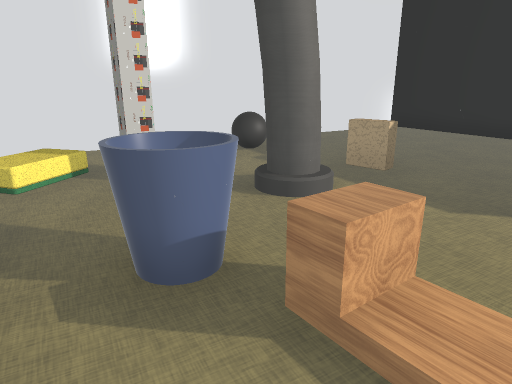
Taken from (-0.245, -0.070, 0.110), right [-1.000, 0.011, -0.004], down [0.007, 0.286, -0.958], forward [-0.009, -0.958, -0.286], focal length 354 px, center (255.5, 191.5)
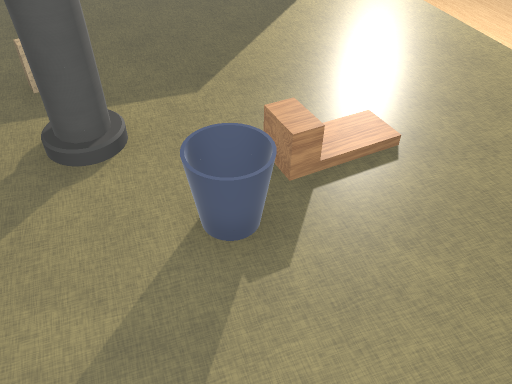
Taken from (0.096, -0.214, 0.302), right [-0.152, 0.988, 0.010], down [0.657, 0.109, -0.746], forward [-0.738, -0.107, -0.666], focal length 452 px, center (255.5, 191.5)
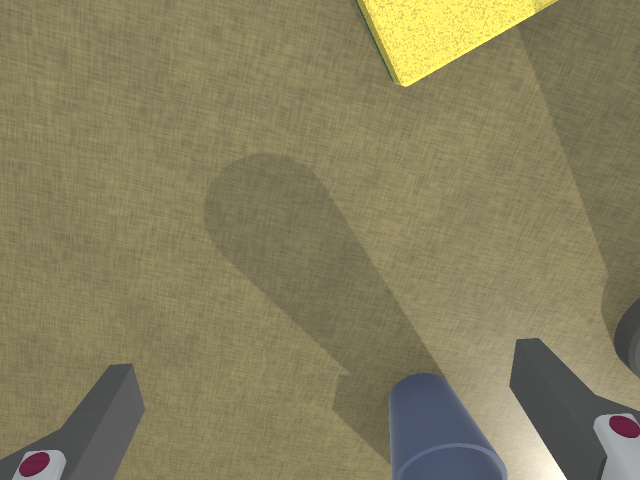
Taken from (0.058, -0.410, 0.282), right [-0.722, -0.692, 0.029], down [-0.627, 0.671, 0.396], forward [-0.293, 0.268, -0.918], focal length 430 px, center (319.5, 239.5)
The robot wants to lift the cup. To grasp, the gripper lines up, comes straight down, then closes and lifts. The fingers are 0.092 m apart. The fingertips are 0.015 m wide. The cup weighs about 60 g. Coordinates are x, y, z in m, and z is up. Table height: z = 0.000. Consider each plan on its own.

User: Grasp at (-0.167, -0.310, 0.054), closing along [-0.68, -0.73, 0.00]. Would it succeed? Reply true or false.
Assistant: false

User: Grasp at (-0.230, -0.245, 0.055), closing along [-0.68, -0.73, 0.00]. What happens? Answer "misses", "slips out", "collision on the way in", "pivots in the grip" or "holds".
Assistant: slips out

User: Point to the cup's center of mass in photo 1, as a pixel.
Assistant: (176, 208)
